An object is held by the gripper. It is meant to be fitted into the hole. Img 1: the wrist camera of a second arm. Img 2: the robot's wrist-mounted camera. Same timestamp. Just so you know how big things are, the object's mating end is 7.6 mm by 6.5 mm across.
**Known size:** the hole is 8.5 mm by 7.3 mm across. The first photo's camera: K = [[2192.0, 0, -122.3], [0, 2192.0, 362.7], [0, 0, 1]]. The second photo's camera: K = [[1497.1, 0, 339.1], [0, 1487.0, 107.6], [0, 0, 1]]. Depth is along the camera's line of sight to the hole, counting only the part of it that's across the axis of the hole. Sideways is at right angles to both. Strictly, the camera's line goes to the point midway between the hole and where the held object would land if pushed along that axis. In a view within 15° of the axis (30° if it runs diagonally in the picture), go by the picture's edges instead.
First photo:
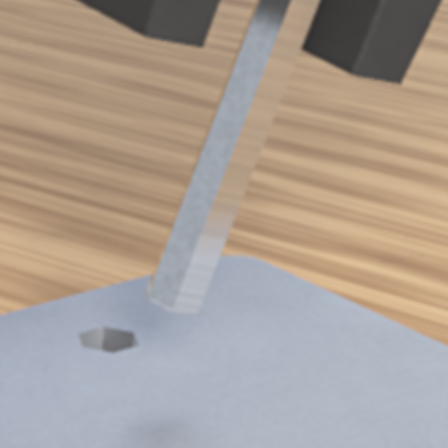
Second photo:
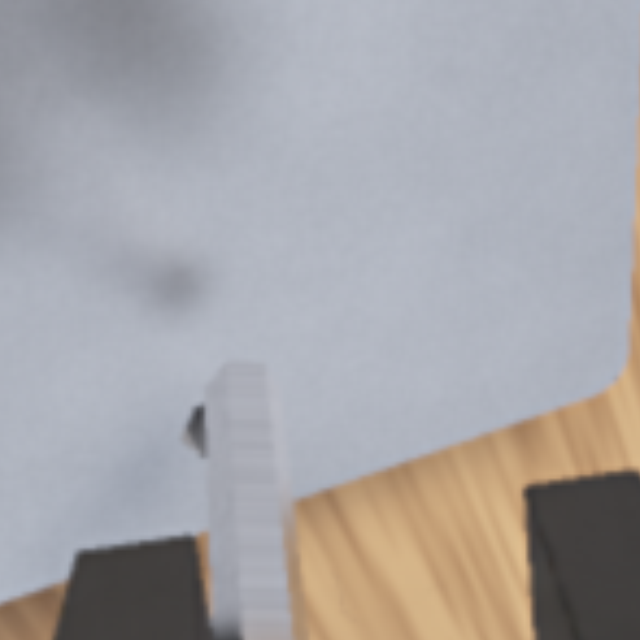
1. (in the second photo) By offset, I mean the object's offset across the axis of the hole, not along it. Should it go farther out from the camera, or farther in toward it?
Farther out from the camera, 11.7 mm.
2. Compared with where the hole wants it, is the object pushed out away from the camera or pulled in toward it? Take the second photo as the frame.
Pulled in
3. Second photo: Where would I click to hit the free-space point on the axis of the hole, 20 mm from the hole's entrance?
(285, 549)
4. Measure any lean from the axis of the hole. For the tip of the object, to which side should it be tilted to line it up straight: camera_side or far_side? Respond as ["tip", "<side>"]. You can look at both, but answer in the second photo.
["tip", "camera_side"]
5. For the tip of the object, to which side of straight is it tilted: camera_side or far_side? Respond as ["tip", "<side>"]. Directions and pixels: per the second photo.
["tip", "far_side"]
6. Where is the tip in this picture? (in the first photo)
(171, 304)
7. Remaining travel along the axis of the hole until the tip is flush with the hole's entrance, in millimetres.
9.6 mm
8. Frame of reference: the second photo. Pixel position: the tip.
(242, 387)
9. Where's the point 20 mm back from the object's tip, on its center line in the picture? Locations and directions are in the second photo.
(251, 515)
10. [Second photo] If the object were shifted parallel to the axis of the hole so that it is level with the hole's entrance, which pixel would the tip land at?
(210, 334)
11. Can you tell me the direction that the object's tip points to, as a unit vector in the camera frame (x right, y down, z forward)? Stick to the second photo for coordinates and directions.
[-0.10, -0.39, 0.92]
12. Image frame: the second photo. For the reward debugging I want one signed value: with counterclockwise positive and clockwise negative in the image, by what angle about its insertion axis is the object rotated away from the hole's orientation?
-12°
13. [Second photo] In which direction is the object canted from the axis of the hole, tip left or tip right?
right
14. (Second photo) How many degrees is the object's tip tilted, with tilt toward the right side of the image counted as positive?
15°
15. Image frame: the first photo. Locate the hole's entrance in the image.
(108, 339)
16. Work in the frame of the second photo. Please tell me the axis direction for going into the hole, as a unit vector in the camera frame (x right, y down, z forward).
[-0.40, -0.42, 0.81]
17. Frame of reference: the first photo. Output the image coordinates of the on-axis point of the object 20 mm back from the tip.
(228, 154)
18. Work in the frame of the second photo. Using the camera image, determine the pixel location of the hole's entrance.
(217, 427)
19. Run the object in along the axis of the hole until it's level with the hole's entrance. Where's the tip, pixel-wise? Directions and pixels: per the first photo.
(166, 374)
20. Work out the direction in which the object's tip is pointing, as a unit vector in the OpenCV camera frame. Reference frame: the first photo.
[-0.30, 0.89, 0.33]
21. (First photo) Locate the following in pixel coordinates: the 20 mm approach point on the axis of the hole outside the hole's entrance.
(115, 194)
